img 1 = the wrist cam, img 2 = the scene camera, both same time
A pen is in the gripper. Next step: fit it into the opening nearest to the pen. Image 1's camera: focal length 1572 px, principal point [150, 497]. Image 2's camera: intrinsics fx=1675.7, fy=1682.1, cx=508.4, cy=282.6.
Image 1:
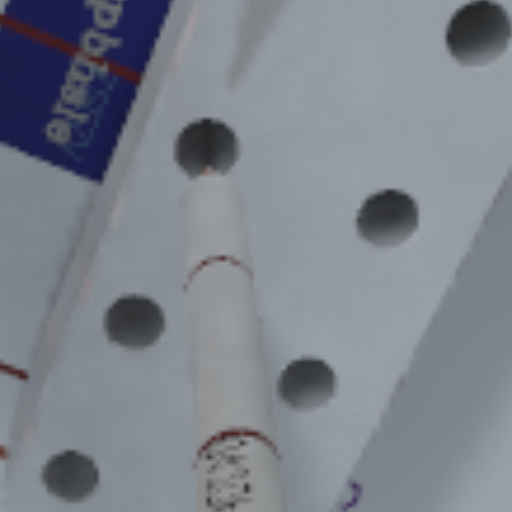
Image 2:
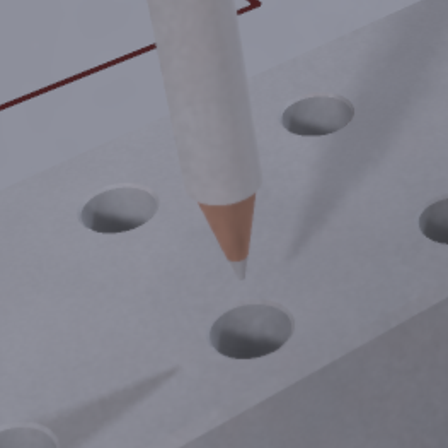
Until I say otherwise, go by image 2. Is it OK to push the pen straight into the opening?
Yes. It's lined up and straight, so guide it straight in.
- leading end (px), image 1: [208, 168]
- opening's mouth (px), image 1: [206, 151]
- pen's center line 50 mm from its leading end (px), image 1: [220, 293]
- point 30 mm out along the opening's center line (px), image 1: [212, 216]
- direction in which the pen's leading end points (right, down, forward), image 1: [0.00, -0.52, 0.85]
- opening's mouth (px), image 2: [250, 328]
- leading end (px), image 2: [241, 277]
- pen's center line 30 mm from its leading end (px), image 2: [205, 79]
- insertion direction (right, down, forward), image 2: [0.03, 0.76, 0.65]
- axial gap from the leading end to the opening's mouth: 9 mm
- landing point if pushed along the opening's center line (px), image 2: [250, 328]
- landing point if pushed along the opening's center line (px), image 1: [207, 151]
